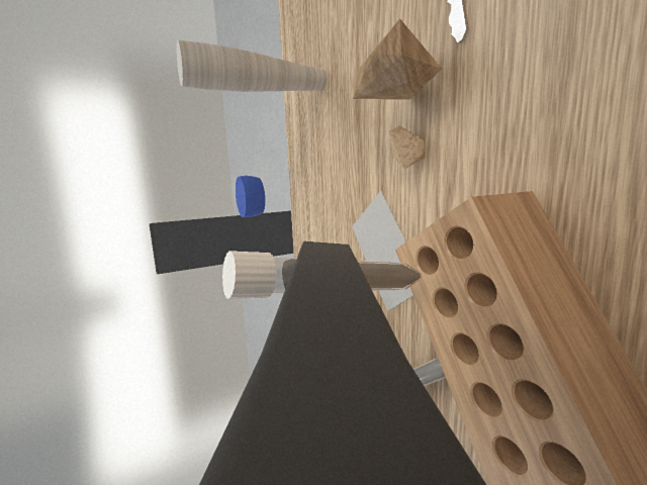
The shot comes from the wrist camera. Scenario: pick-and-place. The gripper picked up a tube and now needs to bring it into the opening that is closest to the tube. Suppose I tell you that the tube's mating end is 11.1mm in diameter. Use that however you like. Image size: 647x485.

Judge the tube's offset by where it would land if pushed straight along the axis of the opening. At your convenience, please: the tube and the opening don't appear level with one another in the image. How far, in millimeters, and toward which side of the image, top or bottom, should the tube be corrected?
Toward the top, 5.6 mm
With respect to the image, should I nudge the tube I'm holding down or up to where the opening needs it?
up
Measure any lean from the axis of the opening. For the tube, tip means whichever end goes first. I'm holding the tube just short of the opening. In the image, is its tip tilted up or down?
Down
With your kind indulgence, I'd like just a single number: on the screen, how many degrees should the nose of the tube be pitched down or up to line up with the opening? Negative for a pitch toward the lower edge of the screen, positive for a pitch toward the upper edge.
+10°
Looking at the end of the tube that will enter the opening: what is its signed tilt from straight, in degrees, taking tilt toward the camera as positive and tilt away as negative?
-6°
